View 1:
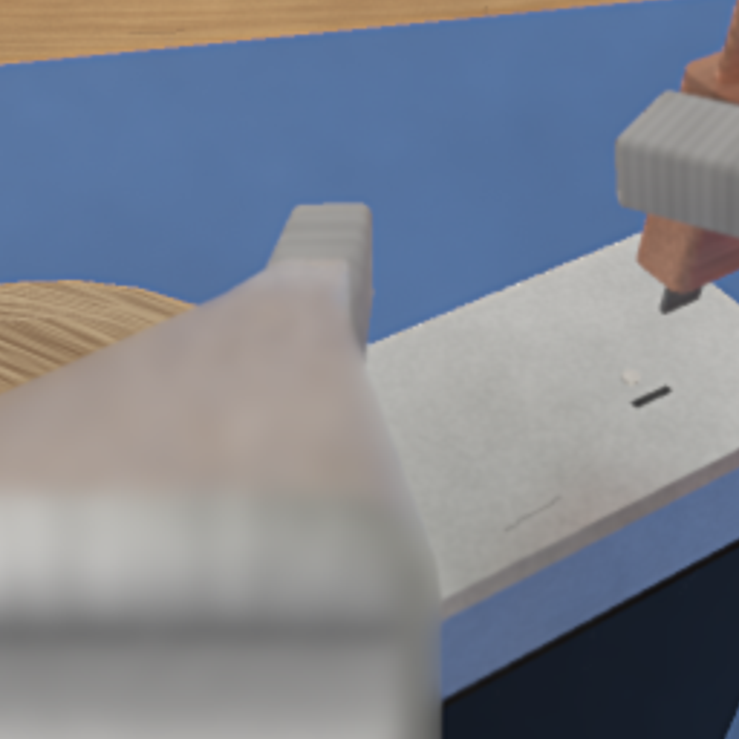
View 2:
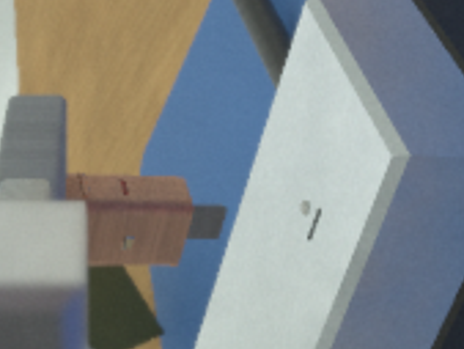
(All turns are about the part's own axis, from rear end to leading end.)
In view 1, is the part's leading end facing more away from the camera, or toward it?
Away
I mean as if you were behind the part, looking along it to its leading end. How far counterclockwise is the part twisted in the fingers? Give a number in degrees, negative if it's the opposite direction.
-17.3
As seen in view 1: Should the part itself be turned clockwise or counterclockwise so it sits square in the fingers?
Counterclockwise
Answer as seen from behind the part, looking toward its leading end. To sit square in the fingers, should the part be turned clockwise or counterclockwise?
Counterclockwise
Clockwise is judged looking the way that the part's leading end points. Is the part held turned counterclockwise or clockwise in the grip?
Clockwise
